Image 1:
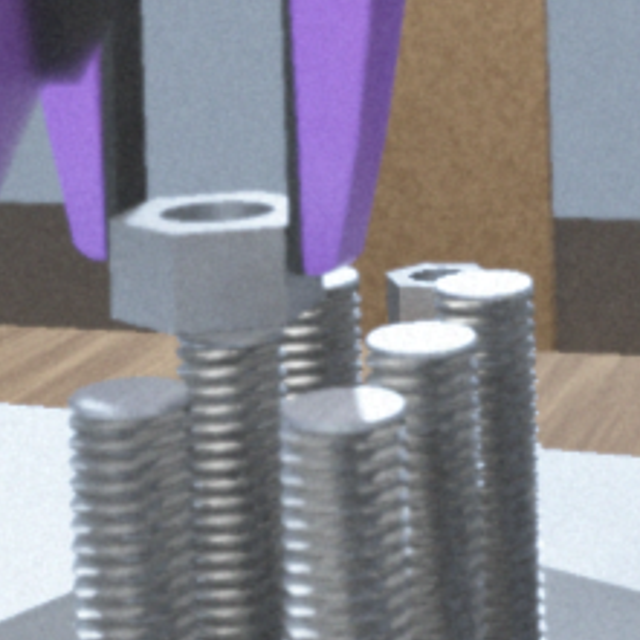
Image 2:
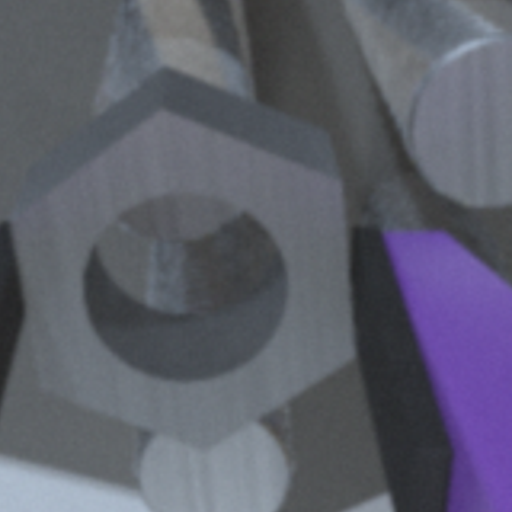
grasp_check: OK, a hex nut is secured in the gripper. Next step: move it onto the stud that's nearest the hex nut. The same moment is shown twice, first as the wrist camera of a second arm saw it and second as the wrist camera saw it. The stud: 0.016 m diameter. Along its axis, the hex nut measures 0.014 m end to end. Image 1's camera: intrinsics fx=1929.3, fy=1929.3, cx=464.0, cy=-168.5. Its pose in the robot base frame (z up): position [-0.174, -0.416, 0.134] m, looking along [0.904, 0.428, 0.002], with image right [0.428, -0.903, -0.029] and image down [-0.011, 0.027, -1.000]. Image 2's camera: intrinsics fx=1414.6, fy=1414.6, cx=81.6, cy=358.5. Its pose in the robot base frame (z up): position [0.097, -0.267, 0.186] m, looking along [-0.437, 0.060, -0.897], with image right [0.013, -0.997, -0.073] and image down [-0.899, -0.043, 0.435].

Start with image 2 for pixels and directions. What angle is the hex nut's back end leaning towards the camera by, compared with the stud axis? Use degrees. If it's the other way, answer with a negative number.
0
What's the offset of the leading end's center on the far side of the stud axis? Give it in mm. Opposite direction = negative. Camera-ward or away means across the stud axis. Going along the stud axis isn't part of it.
4.7
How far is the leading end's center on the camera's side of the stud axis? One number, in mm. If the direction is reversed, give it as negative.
-4.7
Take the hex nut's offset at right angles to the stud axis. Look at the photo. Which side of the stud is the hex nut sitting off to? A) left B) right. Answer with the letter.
B
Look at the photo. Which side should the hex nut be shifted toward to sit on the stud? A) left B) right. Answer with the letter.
A
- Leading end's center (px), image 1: [220, 309]
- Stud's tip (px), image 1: [230, 327]
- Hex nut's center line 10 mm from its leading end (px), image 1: [218, 237]
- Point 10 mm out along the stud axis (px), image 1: [228, 257]
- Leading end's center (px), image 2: [186, 229]
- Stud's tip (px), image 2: [173, 164]
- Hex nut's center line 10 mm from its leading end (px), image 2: [185, 272]
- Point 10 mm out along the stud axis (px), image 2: [171, 202]
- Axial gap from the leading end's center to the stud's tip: 3.8 mm
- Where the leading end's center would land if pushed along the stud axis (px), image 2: [186, 214]
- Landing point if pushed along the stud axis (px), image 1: [220, 336]
